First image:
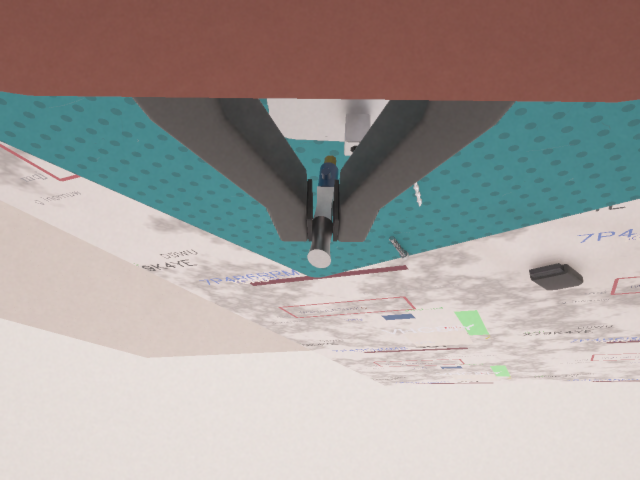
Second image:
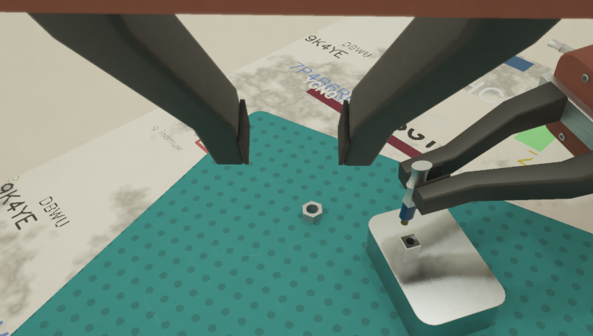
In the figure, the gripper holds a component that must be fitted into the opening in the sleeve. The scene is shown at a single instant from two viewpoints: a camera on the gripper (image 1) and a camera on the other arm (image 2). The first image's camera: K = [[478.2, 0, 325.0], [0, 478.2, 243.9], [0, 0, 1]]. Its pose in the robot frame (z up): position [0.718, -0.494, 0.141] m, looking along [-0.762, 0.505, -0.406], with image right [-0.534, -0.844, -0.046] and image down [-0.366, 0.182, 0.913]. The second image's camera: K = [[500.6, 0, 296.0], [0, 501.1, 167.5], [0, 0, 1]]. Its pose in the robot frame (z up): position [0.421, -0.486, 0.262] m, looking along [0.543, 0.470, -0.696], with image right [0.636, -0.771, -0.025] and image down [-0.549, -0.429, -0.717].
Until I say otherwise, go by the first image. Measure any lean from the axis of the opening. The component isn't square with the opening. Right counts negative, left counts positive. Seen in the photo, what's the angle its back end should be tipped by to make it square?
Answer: -3°
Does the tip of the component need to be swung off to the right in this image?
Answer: No.
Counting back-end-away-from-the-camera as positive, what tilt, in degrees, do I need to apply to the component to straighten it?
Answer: 7 degrees
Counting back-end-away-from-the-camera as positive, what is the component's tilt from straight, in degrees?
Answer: -7 degrees
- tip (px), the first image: (330, 159)
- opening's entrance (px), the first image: (356, 149)
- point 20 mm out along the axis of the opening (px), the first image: (355, 196)
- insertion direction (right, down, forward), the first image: [0.05, -0.91, 0.41]
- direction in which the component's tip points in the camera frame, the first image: [0.09, -0.85, 0.52]
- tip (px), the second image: (404, 223)
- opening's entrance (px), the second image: (410, 241)
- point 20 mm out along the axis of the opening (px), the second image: (415, 217)
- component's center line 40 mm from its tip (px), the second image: (421, 168)
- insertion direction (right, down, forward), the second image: [0.02, 0.72, 0.70]
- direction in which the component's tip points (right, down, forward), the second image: [-0.08, 0.77, 0.63]
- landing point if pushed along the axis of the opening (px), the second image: (403, 228)
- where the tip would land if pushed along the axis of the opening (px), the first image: (331, 148)
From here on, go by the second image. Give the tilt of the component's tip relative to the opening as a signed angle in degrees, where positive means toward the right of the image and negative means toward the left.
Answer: -4°
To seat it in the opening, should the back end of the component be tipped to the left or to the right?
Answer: left
